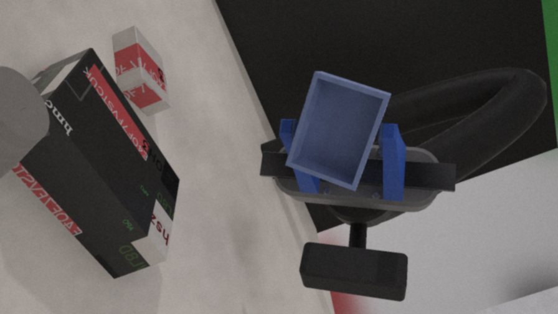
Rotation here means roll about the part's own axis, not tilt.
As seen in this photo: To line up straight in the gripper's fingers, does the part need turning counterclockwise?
yes
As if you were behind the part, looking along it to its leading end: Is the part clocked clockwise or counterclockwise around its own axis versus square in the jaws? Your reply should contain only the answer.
counterclockwise
